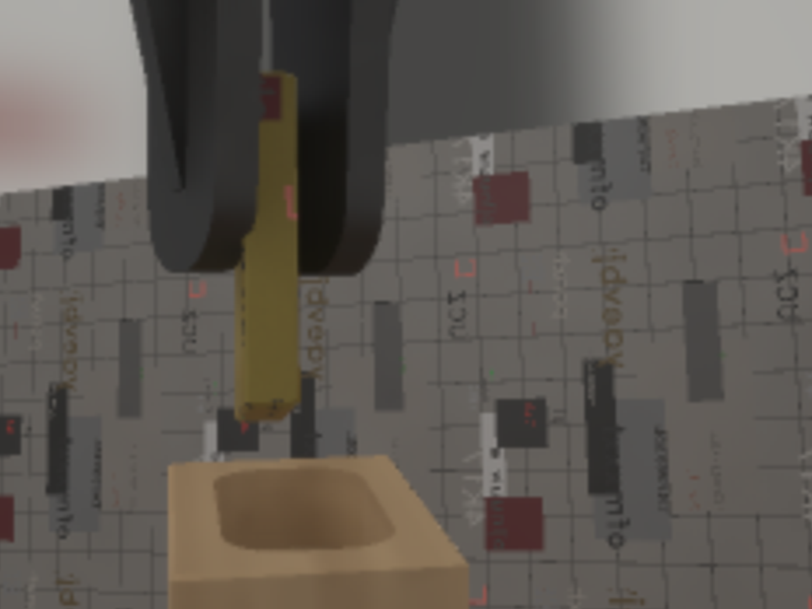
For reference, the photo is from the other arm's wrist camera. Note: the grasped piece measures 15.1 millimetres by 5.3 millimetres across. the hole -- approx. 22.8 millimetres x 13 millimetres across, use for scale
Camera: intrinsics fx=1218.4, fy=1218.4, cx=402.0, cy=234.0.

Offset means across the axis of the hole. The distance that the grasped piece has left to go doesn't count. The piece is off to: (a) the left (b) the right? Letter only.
a
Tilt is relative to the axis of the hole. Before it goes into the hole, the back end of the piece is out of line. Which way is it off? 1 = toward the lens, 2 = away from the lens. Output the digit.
2
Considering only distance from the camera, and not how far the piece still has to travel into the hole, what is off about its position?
It is too far from the camera
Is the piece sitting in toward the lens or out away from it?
out
